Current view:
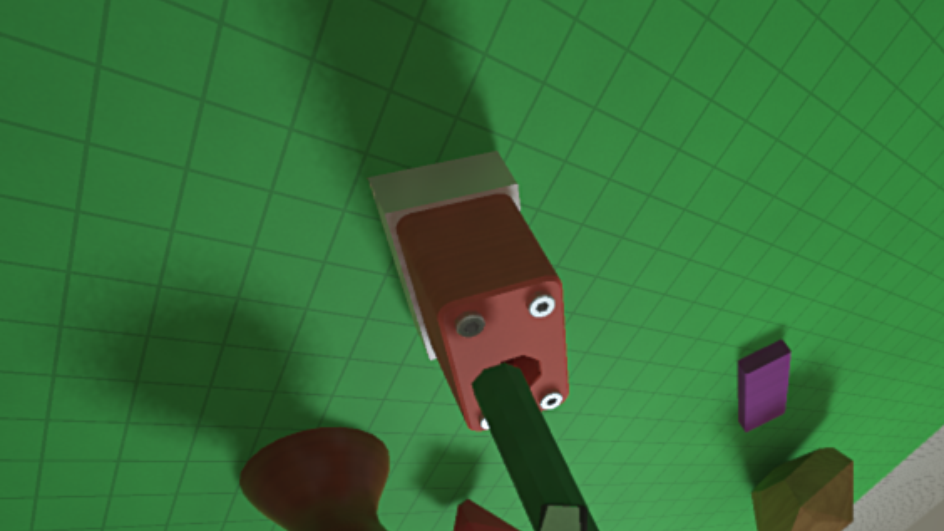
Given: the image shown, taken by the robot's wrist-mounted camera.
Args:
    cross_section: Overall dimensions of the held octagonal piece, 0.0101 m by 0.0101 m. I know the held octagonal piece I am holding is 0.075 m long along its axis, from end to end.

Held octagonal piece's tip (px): (496, 379)
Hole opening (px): (515, 376)
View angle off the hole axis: 51.8 degrees
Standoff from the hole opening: 8.2 mm
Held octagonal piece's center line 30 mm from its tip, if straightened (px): (553, 496)
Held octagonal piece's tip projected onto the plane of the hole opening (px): (482, 351)
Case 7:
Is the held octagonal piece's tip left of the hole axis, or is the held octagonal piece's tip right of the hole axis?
Left
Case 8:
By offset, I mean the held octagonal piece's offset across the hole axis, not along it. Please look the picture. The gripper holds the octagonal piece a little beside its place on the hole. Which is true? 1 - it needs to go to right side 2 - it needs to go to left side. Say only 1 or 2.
1
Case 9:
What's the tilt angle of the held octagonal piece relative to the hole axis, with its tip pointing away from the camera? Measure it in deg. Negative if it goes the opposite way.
0.1
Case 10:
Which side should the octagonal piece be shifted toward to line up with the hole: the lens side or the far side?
the far side
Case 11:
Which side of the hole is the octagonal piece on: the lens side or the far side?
the lens side
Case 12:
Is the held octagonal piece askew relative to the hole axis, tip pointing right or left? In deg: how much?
Right, 1.1 degrees
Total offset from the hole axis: 12.5 mm
